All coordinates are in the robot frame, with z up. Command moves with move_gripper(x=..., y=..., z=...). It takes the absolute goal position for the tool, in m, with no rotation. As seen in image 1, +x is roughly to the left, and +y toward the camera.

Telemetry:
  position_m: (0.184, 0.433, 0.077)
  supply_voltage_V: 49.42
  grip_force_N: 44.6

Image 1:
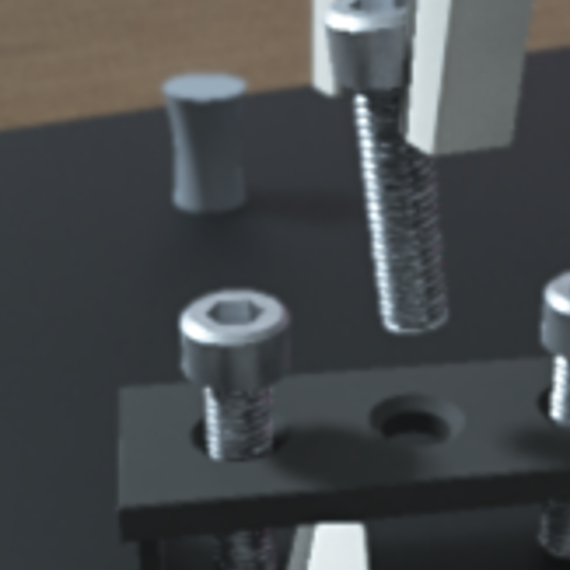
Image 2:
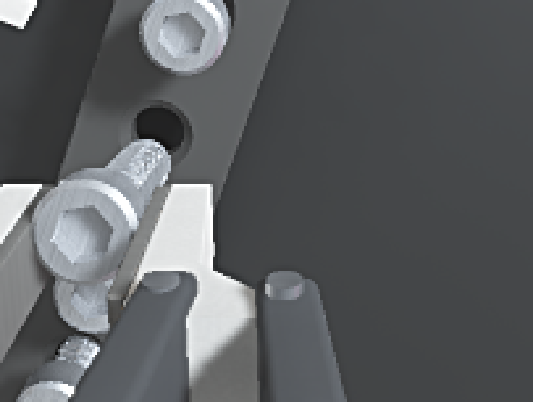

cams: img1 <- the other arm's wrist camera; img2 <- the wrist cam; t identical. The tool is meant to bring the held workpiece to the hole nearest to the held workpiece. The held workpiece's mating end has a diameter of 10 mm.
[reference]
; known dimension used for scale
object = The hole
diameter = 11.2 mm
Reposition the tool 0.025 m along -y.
move_gripper(x=0.184, y=0.408, z=0.077)

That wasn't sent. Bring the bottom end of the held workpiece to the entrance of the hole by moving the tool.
move_gripper(x=0.183, y=0.434, z=0.060)
